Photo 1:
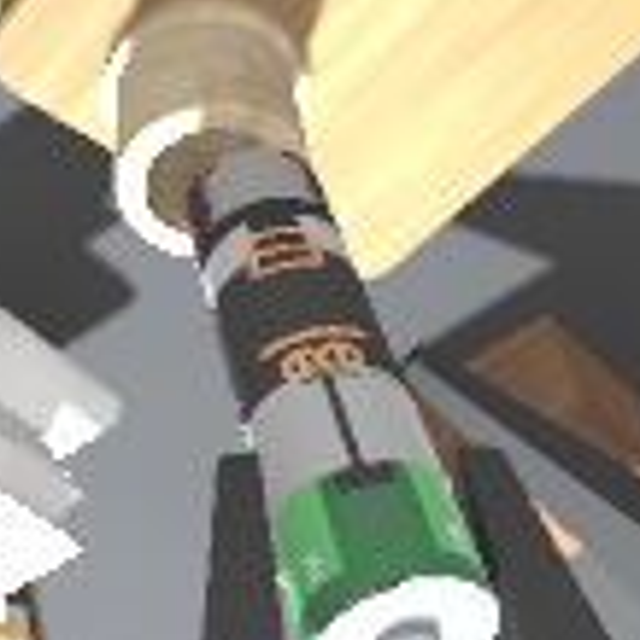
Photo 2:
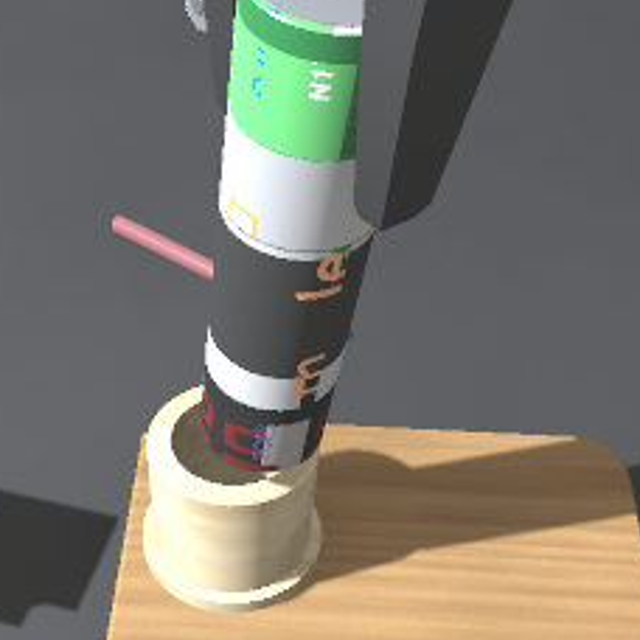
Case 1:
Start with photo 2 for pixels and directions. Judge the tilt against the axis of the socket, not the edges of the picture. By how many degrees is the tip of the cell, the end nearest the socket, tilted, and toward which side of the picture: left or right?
4.3° to the left
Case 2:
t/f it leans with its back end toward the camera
true
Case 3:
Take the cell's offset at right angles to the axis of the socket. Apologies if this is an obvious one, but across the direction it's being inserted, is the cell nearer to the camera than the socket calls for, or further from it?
nearer
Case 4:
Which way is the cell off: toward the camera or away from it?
Toward the camera, 2.6 mm.
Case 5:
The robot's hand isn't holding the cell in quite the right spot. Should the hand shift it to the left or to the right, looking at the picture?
It should shift it to the left.
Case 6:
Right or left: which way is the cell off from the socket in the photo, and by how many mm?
Right, 4.2 mm
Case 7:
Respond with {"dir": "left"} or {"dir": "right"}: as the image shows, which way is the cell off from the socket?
{"dir": "right"}
